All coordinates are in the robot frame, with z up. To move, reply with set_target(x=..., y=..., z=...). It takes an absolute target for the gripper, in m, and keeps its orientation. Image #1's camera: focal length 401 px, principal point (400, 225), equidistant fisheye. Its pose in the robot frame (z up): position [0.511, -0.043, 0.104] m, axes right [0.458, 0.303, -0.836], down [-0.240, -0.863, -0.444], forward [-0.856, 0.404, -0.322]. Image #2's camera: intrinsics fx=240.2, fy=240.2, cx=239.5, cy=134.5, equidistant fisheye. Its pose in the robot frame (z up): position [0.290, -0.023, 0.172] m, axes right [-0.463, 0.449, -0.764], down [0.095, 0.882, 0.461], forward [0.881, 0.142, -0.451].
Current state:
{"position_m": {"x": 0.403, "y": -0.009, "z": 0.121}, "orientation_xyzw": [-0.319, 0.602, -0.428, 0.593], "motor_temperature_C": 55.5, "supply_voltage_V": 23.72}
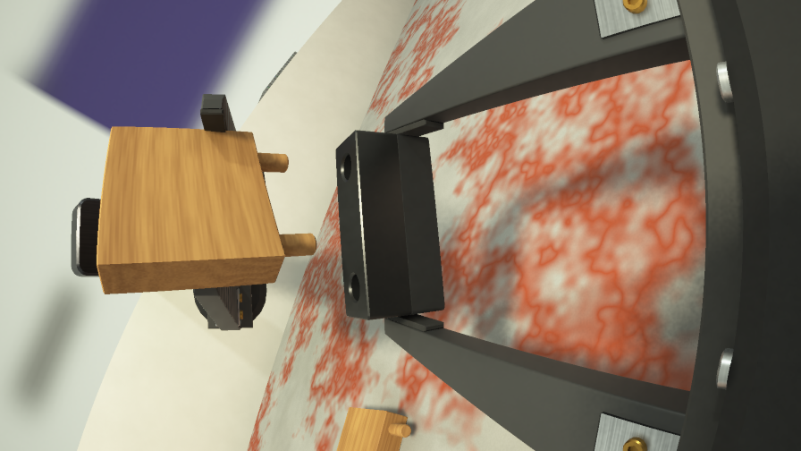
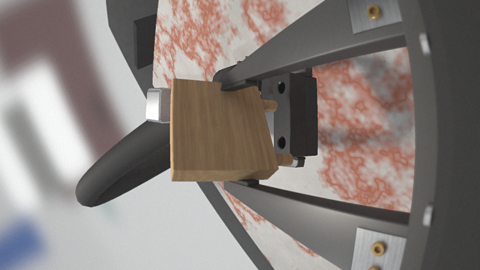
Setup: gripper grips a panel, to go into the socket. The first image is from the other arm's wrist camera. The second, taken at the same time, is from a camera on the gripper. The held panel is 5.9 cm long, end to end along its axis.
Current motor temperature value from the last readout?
55.5 C

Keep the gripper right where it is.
set_target(x=0.403, y=-0.009, z=0.121)

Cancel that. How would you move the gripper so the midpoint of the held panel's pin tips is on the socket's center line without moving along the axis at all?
set_target(x=0.417, y=-0.020, z=0.115)
